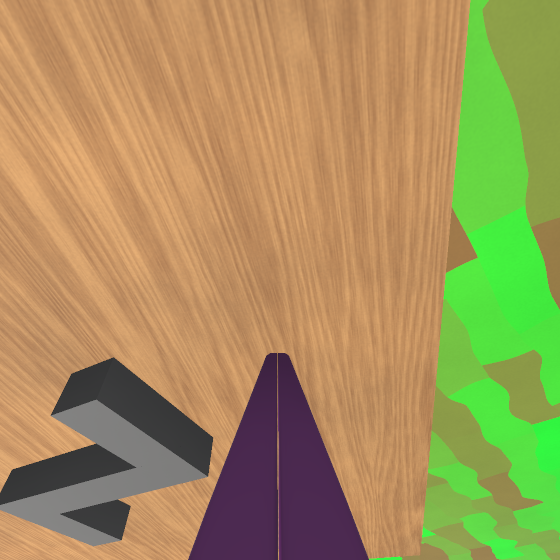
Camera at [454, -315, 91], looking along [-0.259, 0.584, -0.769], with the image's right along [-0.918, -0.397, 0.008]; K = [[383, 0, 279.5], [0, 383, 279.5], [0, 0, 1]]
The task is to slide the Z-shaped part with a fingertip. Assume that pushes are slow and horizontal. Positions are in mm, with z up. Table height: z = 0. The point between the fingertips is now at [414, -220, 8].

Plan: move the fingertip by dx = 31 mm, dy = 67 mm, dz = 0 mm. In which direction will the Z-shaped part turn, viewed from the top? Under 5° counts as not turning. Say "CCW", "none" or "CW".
none
